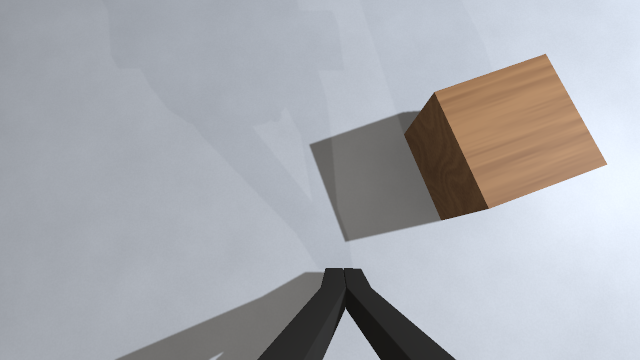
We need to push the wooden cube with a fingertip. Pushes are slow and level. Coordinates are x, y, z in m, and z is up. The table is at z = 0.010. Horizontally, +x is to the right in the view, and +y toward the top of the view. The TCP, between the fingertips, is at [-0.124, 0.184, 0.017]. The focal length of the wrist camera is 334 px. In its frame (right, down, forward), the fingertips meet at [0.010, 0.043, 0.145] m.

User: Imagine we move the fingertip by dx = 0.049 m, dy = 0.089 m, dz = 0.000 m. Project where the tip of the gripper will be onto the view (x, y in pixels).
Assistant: [439, 89]

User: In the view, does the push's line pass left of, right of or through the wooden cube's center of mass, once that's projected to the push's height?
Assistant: Left of it

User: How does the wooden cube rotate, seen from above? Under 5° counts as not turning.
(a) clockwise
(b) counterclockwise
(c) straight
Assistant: a
